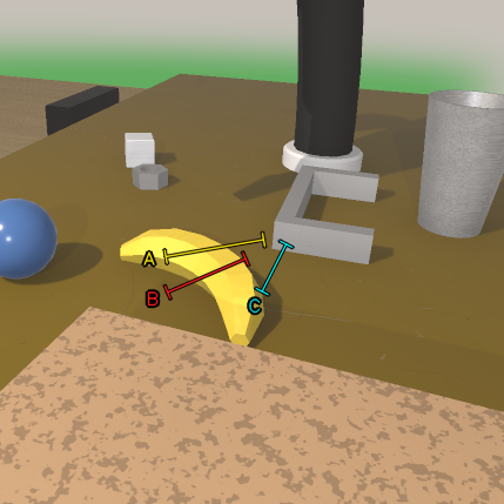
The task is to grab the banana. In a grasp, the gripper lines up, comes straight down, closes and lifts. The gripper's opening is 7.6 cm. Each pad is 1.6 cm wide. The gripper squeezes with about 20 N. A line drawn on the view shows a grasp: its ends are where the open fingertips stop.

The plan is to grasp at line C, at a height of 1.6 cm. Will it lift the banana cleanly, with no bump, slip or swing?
No.
